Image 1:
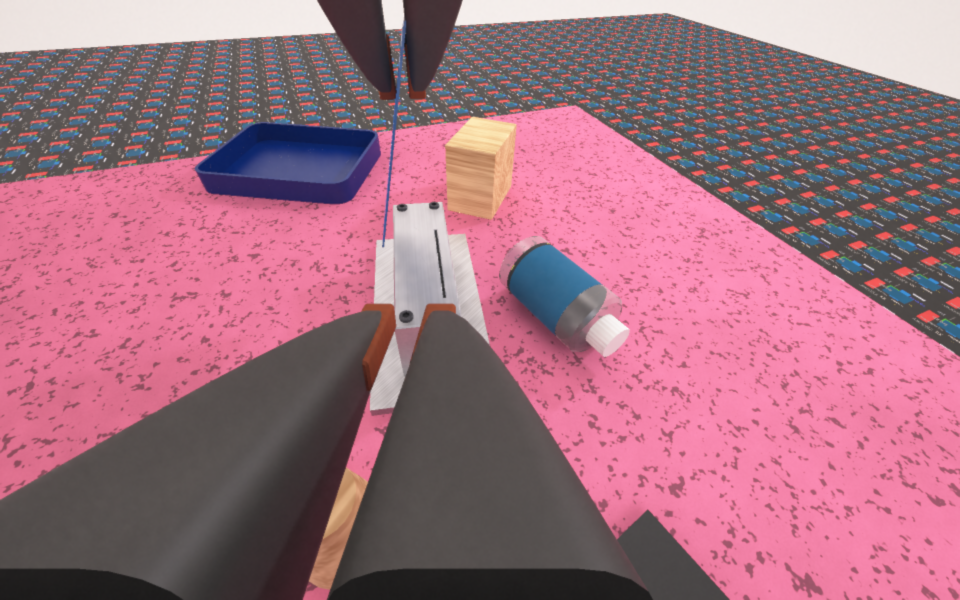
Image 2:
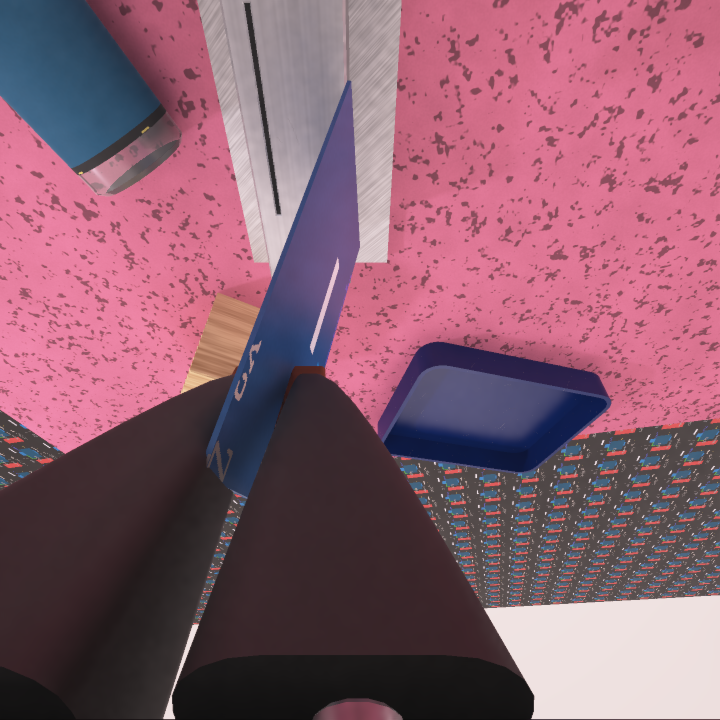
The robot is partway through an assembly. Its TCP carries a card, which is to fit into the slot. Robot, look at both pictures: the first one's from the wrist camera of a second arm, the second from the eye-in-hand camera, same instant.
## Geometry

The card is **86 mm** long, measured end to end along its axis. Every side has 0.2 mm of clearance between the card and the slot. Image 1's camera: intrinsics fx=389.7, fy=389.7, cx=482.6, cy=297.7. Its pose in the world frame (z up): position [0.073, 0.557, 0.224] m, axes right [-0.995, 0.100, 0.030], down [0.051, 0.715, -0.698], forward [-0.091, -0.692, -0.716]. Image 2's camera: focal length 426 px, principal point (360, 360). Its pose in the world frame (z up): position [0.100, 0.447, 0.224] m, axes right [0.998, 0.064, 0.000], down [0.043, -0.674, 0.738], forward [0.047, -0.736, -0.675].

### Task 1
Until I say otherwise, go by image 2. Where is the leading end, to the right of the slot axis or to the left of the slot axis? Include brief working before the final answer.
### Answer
Leading end at (355, 180), slot at (265, 126)
Gap along the axis ≈ 16.4 mm
Pushed straight in, it lands at (355, 155)
Its miss has a component of 94.5 px right
Scale that way ≈ 3.51 px/mm
Offset = 94.5 / 3.51 = 26.9 mm
Answer: right
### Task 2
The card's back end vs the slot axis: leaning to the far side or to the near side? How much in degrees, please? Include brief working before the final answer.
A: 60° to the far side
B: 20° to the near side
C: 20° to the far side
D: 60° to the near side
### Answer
Leading end at (355, 180)
50 mm back along its center line: (304, 338)
If it were straight, that would be at (353, 297)
The difference has a component of 62.6 px to the far side
At about 3.57 px/mm, that's 62.6 / 3.57 = 17.5 mm
Its back end leans asin(17.5 / 50) = 20° that way, so its leading end points to the near side
Answer: C
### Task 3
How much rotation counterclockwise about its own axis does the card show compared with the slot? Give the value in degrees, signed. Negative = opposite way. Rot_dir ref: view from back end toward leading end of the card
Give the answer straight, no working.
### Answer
0
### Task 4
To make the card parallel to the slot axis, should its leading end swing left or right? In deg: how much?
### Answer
8° left
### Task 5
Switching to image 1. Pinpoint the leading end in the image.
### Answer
(384, 228)
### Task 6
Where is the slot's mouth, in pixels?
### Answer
(439, 260)
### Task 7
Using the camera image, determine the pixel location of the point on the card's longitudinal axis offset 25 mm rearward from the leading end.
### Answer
(389, 177)
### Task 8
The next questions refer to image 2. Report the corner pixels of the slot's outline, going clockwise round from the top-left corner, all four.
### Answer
(244, 8), (250, 8), (280, 212), (276, 212)
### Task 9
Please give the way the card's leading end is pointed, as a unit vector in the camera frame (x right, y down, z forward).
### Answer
[0.22, -0.89, 0.40]
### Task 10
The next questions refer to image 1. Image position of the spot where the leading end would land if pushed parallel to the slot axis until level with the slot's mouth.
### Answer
(389, 254)
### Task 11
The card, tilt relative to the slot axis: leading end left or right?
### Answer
left
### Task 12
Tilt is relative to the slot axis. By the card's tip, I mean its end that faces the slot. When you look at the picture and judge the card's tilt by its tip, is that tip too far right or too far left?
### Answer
The tip is too far left.
